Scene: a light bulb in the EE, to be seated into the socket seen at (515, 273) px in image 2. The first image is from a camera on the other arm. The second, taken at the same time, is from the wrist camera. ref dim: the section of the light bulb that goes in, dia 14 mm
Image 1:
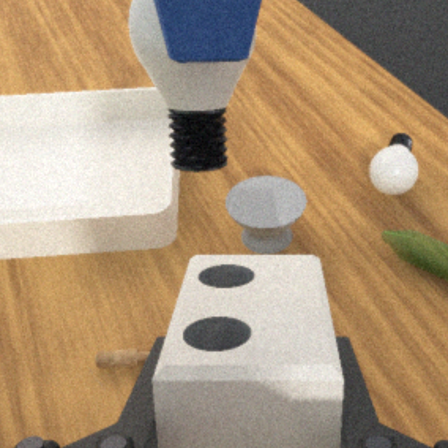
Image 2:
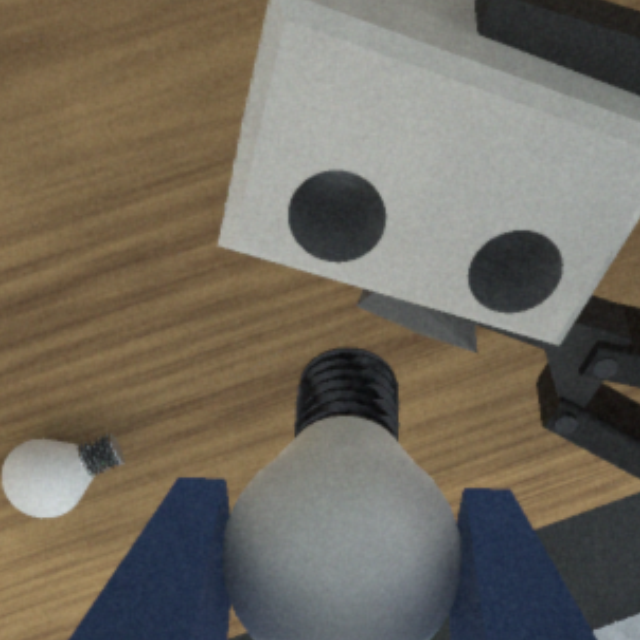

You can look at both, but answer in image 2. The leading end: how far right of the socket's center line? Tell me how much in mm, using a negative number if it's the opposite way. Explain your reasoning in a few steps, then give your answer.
Leading end at [348, 385], socket at [515, 273]
Gap along the axis ≈ 31.0 mm
Pushed straight in, it lands at [353, 256]
Its miss has a component of 160.8 px left
Scale that way ≈ 6.32 px/mm
Offset = 160.8 / 6.32 = 25.4 mm
Answer: -25.4
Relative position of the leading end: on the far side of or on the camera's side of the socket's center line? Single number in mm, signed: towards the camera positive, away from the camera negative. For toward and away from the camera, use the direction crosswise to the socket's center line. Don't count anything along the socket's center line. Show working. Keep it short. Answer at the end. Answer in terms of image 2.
Image 2: leading end at [348, 385], socket at [515, 273]
Image 1: leading end at [199, 165], socket at [217, 333]
Let g be the gap along the axis, d the offset away from image 2's camera, and s the offset to the right in image 2
s ≈ -25.4 mm
In image 2 it looks 9.4 mm out along the axis: 0.56 g + 0.82 d + 0.12 s = 9.4
In image 1 it looks 39.8 mm out along the axis: 0.87 g - 0.17 d - 0.47 s = 39.8
Solving: g = 30.9 mm, d = -5.9 mm
Answer: 5.9
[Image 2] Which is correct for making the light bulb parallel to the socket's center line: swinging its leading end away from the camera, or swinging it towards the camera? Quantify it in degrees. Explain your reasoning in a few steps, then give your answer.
Leading end at [348, 385]
30 mm back along its center line: [342, 553]
If it were straight, that would be at [342, 553]
The difference has a component of 0.0 px towards the camera
At about 5.46 px/mm, that's 0.0 / 5.46 = 0.0 mm
Its back end leans asin(0.0 / 30) = 0° that way
Answer: 0 degrees
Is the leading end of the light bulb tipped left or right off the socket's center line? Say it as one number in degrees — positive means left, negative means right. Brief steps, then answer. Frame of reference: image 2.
Leading end at [348, 385]
30 mm back along its center line: [342, 553]
If it were straight, that would be at [342, 553]
The difference has a component of 0.0 px left
At about 8.45 px/mm, that's 0.0 / 8.45 = 0.0 mm
Its back end leans asin(0.0 / 30) = 0° that way
Answer: 0
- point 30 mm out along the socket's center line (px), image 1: [212, 201]
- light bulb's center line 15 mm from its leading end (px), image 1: [196, 101]
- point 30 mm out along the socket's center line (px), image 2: [533, 398]
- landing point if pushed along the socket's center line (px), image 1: [204, 282]
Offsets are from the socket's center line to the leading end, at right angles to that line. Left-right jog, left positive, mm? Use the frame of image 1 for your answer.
-2.5 mm
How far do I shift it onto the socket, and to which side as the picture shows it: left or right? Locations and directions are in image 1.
2.5 mm to the right
